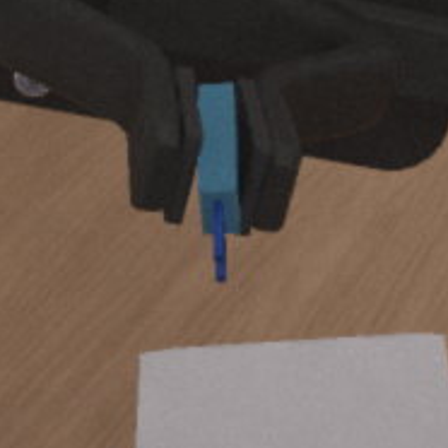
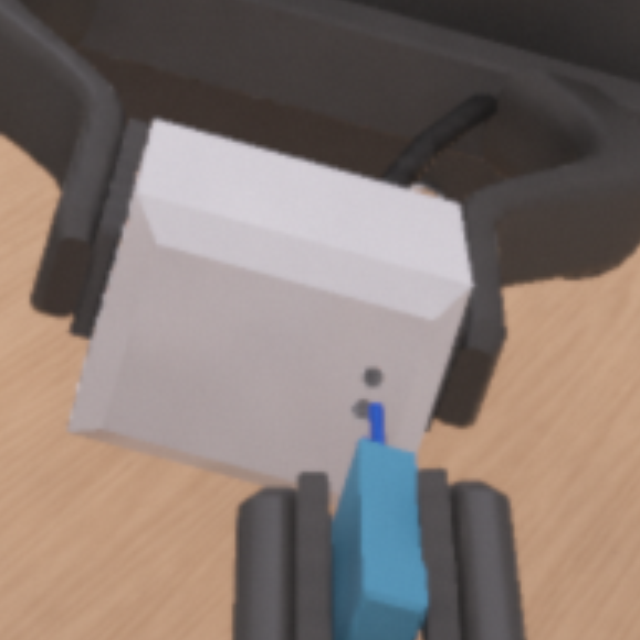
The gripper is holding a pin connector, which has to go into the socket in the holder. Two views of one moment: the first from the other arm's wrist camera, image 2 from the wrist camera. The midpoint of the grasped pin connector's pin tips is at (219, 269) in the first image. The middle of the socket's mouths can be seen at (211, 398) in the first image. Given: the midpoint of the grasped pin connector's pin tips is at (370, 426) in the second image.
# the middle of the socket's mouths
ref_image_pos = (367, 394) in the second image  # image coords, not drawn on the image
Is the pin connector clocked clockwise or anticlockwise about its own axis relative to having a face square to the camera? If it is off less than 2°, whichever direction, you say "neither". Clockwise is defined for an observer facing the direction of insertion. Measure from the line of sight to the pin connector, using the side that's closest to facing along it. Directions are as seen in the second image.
Clockwise
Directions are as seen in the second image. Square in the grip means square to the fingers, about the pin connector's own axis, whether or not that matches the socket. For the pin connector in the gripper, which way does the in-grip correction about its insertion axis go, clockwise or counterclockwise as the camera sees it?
counterclockwise
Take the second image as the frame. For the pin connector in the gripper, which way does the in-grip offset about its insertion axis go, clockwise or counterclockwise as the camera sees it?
clockwise
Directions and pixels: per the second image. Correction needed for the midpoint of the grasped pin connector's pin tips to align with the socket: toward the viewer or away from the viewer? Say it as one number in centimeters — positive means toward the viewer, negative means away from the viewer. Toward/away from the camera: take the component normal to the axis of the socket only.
-0.38
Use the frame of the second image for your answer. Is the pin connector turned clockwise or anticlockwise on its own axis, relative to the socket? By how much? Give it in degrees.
0.0°
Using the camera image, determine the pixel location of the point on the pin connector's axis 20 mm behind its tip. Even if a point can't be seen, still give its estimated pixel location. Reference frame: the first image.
(217, 119)
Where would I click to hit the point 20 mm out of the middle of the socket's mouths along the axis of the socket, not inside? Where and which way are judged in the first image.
(210, 224)
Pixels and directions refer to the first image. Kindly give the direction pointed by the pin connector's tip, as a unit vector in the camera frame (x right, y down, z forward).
[0.03, 0.54, -0.84]
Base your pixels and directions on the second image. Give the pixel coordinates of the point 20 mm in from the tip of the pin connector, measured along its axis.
(378, 623)
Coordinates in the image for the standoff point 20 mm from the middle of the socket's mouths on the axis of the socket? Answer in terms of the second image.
(374, 565)
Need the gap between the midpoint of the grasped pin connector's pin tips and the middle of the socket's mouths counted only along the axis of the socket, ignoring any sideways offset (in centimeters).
1.09 cm
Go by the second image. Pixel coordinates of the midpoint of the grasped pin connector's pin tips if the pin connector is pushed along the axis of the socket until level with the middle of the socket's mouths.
(367, 344)
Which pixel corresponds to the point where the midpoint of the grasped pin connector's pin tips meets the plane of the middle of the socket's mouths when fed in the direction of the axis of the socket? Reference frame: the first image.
(221, 369)
